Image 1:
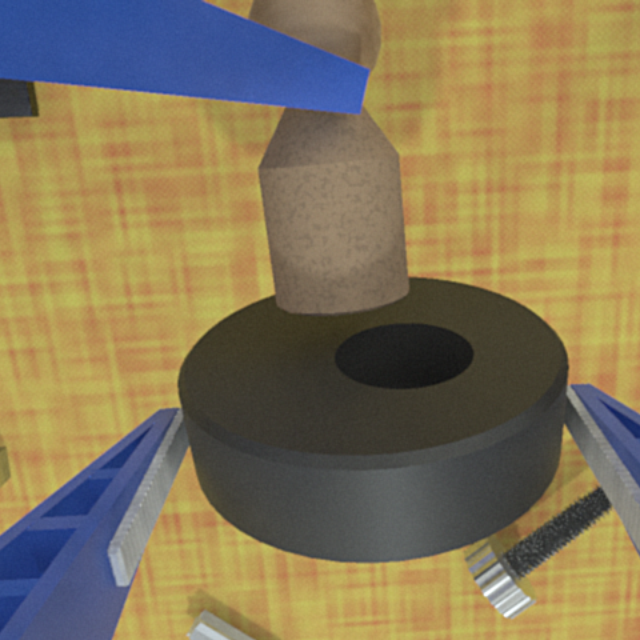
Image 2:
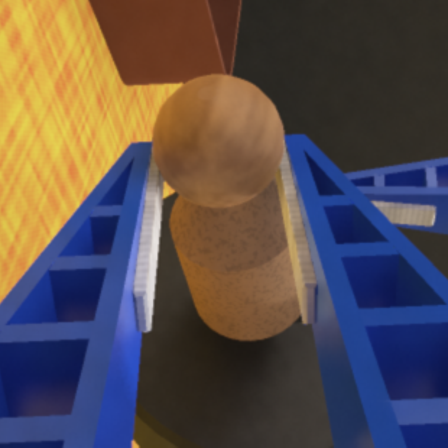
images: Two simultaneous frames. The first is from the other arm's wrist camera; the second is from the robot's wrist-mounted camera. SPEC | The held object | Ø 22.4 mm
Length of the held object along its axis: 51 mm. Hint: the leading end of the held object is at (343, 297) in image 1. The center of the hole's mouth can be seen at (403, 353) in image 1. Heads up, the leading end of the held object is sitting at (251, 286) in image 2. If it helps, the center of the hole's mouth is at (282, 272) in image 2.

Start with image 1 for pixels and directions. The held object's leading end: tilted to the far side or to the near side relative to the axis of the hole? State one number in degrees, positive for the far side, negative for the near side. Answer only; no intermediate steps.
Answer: -9
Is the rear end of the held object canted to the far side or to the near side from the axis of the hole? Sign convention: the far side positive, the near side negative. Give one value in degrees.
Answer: 9
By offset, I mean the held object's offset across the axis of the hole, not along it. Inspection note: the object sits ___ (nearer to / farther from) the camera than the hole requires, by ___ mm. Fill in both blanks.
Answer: Farther from, 5.6 mm
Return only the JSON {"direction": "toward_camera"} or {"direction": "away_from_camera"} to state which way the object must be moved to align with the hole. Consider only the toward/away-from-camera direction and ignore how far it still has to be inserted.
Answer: {"direction": "toward_camera"}
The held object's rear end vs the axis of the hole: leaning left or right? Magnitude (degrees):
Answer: 2° left
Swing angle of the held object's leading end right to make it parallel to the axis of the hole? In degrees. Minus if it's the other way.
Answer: -2
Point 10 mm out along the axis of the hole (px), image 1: (401, 297)
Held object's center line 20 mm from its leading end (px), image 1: (330, 176)
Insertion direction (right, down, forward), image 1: [0.07, 0.89, 0.45]
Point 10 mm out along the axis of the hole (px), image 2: (285, 243)
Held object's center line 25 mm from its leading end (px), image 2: (232, 204)
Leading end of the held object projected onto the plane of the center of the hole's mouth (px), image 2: (249, 309)
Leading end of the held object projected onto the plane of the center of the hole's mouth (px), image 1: (346, 341)
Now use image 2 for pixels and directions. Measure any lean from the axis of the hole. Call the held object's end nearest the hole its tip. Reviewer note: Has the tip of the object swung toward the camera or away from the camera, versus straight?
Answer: The tip has swung 2° away from the camera.
